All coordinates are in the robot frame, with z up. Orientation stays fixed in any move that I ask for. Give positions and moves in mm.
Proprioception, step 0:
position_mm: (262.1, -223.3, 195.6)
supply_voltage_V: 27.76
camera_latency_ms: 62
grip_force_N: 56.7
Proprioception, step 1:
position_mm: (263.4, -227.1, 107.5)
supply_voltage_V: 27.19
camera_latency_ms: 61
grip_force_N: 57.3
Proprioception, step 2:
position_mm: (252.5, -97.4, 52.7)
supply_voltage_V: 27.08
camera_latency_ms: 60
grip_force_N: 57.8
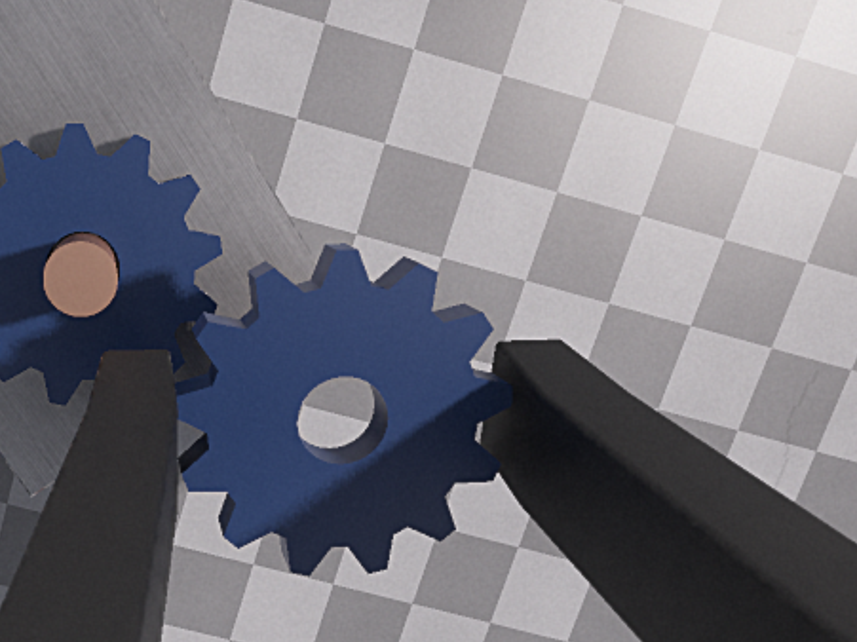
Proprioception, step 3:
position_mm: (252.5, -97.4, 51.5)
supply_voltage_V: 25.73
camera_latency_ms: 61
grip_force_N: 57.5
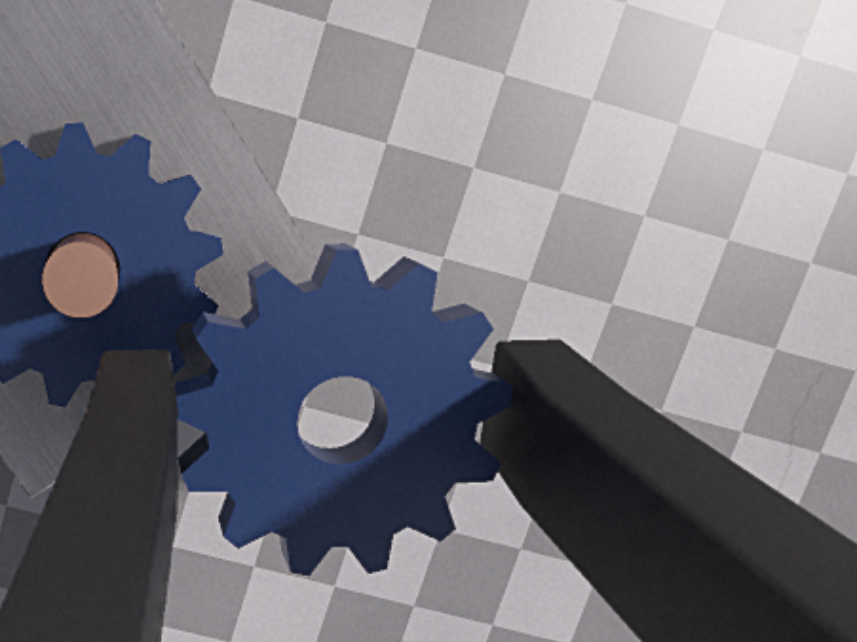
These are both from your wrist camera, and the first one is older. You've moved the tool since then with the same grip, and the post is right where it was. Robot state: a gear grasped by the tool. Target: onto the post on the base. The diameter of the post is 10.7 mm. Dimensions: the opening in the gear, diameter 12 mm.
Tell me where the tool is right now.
(252.5, -97.4, 51.5)
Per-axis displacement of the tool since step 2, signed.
(0.0, 0.0, -1.2)
